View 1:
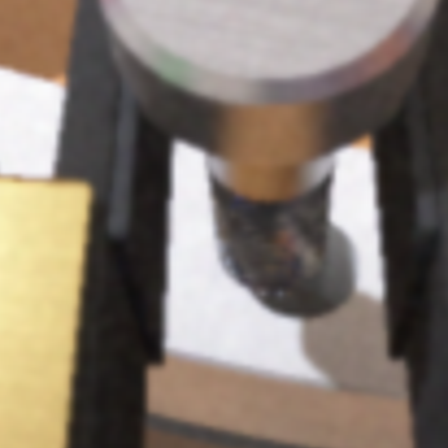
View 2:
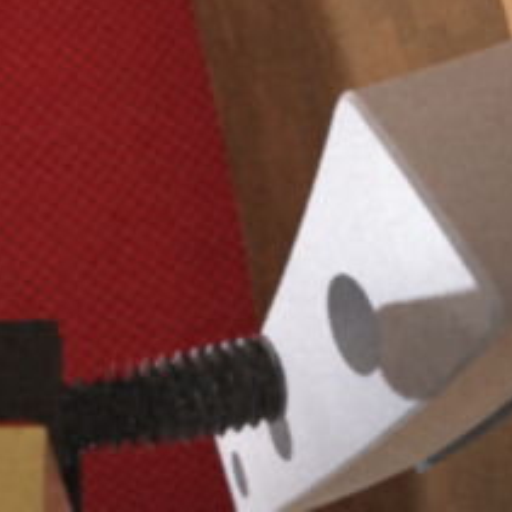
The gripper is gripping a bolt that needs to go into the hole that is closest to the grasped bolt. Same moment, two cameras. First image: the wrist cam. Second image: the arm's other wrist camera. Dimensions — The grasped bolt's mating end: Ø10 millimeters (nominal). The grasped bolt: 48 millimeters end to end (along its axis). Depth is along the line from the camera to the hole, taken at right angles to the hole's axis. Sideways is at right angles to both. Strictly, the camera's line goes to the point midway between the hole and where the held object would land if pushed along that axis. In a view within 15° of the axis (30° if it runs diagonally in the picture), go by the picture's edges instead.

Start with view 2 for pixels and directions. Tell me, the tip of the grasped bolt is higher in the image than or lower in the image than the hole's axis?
Lower

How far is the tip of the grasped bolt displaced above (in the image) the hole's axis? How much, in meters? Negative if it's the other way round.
-0.0024
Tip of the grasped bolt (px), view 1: [271, 249]
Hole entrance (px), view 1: [301, 266]
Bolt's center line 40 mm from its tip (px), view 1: [269, 24]
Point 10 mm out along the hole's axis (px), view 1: [303, 233]
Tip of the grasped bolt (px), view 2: [271, 376]
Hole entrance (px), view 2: [352, 325]
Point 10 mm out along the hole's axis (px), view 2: [258, 356]
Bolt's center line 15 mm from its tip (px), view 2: [116, 411]
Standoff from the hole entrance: 0.0087 m
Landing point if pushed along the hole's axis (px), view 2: [351, 348]
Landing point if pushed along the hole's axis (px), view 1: [272, 276]

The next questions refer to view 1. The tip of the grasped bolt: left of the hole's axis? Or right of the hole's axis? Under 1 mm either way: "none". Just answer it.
Left
